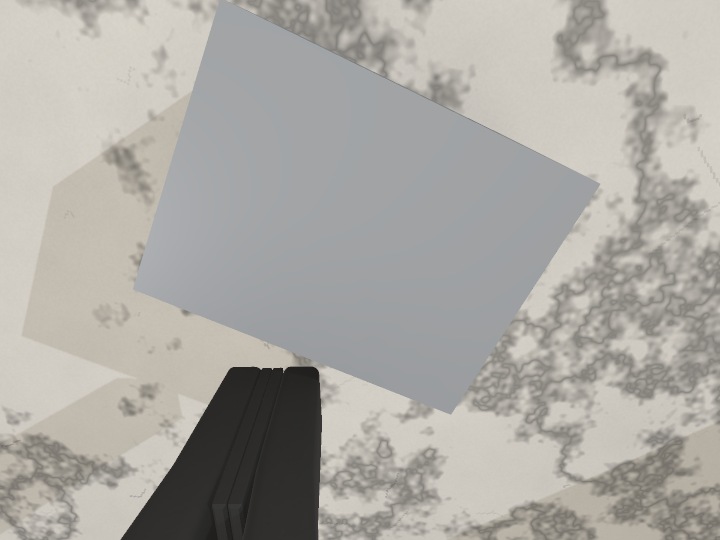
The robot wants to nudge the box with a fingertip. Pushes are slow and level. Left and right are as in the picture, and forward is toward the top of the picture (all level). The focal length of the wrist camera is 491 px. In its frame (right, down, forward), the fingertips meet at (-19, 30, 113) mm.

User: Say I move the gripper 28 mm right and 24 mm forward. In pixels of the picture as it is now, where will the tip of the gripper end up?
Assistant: (402, 307)

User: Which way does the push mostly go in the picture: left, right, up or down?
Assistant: right

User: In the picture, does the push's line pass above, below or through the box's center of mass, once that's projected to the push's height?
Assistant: Below it

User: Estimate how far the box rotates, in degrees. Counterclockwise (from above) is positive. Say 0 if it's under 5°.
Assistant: 30

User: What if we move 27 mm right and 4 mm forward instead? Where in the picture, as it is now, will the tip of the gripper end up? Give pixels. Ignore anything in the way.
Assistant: (394, 384)

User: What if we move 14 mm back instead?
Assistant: (279, 447)

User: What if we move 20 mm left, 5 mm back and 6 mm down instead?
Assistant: (199, 397)

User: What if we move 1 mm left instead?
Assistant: (272, 398)

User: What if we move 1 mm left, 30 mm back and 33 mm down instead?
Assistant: (297, 411)
